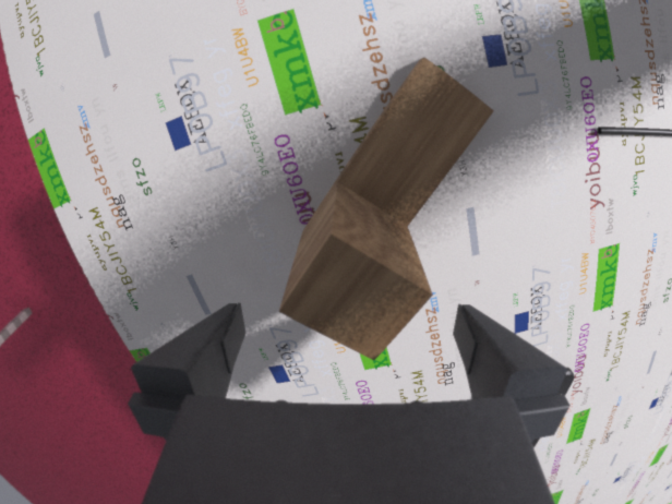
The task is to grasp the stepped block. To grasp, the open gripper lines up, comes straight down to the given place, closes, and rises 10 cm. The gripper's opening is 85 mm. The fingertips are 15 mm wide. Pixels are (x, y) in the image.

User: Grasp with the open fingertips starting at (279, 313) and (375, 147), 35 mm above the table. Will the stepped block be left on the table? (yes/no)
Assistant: no
